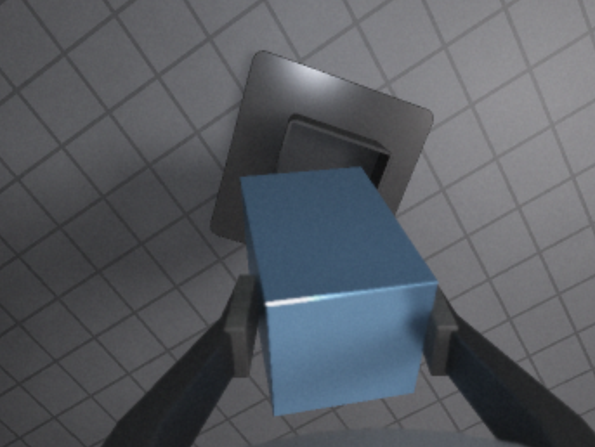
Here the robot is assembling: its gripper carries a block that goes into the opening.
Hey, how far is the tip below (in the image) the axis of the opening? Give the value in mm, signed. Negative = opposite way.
6
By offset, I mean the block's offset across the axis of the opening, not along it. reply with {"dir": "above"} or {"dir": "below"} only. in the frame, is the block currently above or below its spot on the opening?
{"dir": "below"}
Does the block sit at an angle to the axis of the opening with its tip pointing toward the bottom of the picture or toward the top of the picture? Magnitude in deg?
15 deg up
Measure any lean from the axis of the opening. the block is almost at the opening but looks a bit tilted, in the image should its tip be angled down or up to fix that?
its tip should be angled down.
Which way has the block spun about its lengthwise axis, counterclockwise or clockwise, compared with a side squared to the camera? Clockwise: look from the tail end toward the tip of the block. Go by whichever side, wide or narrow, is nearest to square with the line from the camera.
Clockwise
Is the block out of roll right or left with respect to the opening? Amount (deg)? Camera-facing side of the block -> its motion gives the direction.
20 deg left
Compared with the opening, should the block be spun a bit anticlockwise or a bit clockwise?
clockwise
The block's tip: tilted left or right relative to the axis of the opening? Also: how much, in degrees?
11 deg left
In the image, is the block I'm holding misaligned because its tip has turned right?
No
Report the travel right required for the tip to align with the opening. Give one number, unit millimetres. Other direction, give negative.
11
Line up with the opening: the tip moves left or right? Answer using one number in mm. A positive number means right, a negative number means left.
11
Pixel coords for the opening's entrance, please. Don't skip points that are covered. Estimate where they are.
(325, 188)
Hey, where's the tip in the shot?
(301, 224)
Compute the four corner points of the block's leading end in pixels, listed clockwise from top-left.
(239, 176), (360, 166), (353, 263), (249, 276)
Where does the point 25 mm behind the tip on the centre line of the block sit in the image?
(315, 259)
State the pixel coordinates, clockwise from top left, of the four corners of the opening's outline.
(292, 122), (390, 155), (354, 247), (263, 219)
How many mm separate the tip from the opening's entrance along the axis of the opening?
Unclear when looking along the axis: roughly 21 to 45 mm. A side view would help.
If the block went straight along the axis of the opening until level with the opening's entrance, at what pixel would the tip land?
(301, 202)
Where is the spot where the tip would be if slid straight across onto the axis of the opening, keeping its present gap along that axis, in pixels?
(329, 208)
